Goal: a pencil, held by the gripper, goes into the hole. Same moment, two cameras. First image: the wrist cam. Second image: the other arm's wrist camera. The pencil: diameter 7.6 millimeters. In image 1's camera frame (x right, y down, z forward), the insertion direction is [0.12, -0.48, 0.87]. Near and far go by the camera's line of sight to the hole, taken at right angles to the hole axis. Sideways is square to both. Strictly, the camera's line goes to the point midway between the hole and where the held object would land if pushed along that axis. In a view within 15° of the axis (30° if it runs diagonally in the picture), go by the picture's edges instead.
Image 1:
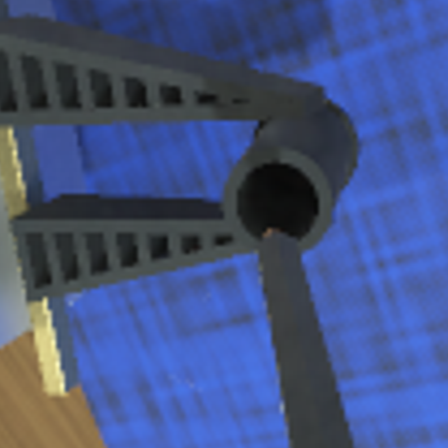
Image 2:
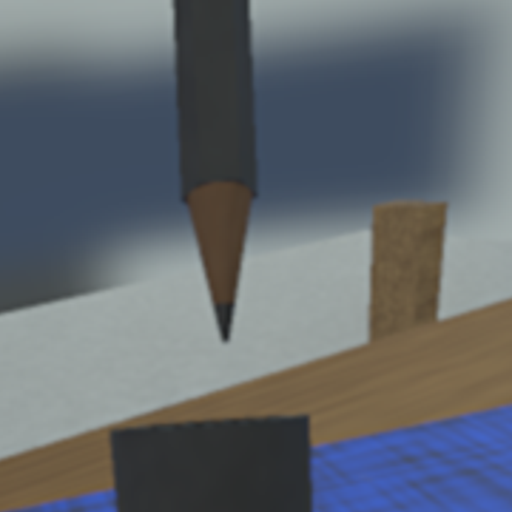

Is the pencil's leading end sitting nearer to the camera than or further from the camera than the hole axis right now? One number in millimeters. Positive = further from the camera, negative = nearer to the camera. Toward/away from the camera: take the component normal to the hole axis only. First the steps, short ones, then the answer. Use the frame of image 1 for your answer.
Image 1: leading end at [271, 228], hole at [277, 204]
Image 2: leading end at [225, 342], hole at [208, 422]
Let g be the gap along the axis, d the offset away from image 1's camera, and s the offset to the right in image 1
s ≈ 1.0 mm
In image 1 it looks 4.0 mm out along the axis: 0.29 g + 0.96 d - 0.01 s = 4.0
In image 2 it looks 7.6 mm out along the axis: 1.0 g - 0.01 d + 0.02 s = 7.6
Solving: g = 7.6 mm, d = 1.9 mm
=> +1.9
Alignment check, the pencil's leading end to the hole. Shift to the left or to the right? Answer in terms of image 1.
Left
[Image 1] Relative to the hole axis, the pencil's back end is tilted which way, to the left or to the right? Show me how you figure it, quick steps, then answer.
Leading end at [271, 228]
50 mm back along its center line: [294, 331]
If it were straight, that would be at [221, 330]
The difference has a component of 66.0 px to the right
At about 7.37 px/mm, that's 66.0 / 7.37 = 9.0 mm
Its back end leans asin(9.0 / 50) = 10° that way, so its leading end points to the left
=> Right
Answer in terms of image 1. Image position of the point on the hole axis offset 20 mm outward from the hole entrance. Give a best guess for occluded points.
[261, 236]
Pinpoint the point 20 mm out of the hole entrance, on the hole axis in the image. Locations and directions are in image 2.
[195, 209]
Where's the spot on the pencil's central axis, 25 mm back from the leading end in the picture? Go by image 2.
[214, 86]
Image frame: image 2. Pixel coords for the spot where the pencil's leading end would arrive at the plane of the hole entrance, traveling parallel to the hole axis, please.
[229, 420]
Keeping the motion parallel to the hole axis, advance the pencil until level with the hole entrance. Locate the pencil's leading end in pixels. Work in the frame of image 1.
[277, 216]
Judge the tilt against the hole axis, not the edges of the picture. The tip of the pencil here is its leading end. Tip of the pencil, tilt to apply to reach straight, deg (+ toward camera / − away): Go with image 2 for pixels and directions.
-11°
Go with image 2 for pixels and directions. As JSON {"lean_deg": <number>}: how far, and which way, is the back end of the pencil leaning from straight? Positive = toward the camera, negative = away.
{"lean_deg": -11}
